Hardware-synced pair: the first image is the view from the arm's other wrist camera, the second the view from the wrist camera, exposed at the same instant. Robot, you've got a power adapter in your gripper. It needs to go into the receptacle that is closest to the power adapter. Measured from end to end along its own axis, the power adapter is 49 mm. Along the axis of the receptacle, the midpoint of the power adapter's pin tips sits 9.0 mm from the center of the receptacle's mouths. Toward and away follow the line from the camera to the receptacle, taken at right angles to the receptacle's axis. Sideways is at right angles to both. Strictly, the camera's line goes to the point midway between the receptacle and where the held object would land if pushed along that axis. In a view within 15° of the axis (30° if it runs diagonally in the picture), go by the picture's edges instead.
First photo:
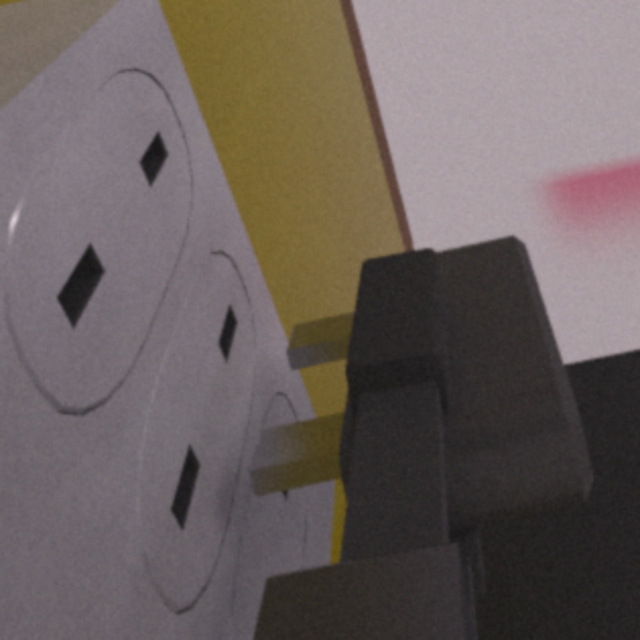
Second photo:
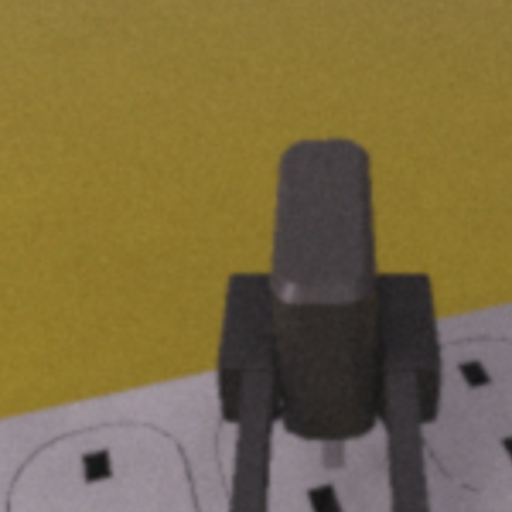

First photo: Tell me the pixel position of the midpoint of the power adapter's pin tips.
[275, 398]
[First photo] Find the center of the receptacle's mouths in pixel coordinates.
[209, 400]
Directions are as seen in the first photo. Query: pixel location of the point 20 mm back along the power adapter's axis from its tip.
[388, 373]
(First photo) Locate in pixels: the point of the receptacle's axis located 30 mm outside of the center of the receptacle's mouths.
[386, 364]
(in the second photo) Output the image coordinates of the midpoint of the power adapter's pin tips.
[334, 411]
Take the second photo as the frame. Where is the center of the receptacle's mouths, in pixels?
[308, 458]
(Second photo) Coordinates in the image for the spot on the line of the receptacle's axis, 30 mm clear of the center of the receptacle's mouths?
[302, 349]
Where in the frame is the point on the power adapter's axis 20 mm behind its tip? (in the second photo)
[330, 337]
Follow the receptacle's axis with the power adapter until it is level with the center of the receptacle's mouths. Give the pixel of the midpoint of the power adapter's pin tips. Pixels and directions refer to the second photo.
[335, 441]
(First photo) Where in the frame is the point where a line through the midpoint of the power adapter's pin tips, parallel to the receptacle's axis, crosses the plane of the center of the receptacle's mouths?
[225, 408]
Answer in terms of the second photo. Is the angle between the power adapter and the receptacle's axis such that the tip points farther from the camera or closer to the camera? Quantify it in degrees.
0.2 degrees farther
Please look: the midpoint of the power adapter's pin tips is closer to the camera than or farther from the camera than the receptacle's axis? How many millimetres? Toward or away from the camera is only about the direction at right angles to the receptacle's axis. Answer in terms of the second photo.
3.8 mm farther
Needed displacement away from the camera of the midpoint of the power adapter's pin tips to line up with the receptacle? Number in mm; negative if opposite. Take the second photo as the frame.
-3.8
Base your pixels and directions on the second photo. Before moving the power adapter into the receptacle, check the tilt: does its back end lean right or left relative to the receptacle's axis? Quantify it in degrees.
0.8 degrees left
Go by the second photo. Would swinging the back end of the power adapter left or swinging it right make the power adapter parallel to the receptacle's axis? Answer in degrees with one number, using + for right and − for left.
0.8
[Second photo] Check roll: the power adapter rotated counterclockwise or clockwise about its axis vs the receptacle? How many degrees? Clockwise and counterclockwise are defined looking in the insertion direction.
16.9 degrees clockwise
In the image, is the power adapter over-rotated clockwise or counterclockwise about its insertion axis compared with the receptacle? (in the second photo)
clockwise
